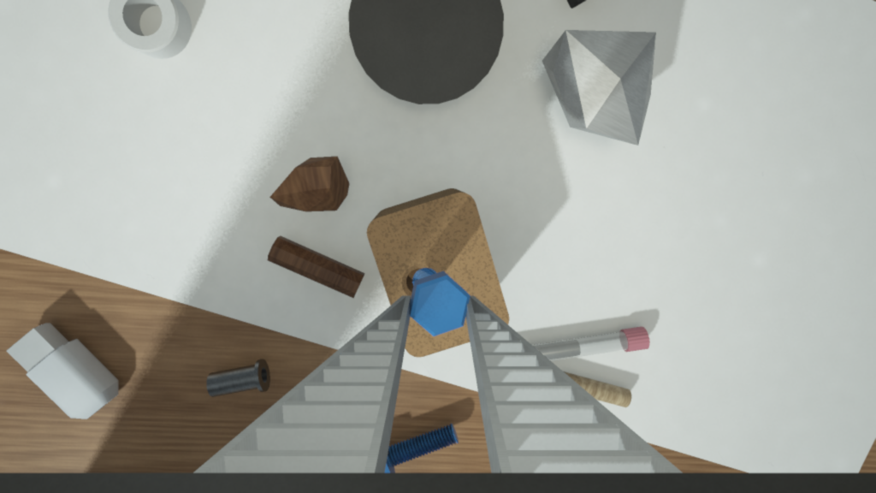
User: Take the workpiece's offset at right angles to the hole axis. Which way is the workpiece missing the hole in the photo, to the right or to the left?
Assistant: It's missing it to the right.

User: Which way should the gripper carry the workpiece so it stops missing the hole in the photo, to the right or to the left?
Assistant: It should carry it to the left.

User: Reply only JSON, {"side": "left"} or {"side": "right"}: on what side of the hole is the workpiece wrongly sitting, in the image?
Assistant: {"side": "right"}

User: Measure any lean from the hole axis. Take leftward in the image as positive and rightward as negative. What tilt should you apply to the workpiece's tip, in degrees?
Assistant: -4°

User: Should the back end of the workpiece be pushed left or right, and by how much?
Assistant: Left, 4°

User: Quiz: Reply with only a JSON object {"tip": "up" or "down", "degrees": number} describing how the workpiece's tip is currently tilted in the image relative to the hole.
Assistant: {"tip": "down", "degrees": 3}

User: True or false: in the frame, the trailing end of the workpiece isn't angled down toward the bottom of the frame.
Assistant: True

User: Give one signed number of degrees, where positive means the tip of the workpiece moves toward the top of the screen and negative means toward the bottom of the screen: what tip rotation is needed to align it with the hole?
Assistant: 3

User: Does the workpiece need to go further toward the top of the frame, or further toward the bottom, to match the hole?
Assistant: Further toward the bottom
